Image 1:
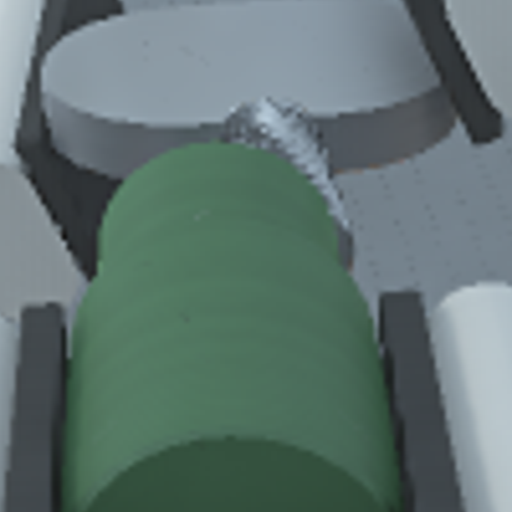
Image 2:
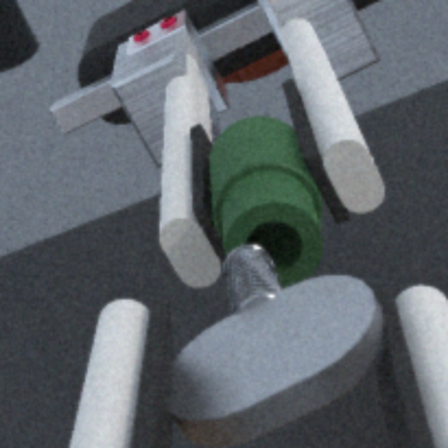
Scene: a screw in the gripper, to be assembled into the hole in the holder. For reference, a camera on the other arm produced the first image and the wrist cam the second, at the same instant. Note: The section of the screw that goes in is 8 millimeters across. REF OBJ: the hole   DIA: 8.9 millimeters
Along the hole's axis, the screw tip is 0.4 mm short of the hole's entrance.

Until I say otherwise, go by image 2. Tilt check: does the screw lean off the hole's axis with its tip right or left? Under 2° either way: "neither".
Left
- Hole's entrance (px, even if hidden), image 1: (217, 249)
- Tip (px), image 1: (296, 255)
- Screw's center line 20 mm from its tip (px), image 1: (260, 124)
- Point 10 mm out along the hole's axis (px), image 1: (214, 177)
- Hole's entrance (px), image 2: (273, 247)
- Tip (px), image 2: (247, 266)
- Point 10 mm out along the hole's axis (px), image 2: (279, 278)
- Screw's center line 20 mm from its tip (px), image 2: (266, 332)
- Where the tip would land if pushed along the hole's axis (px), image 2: (247, 265)
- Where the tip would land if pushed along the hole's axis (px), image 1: (296, 258)
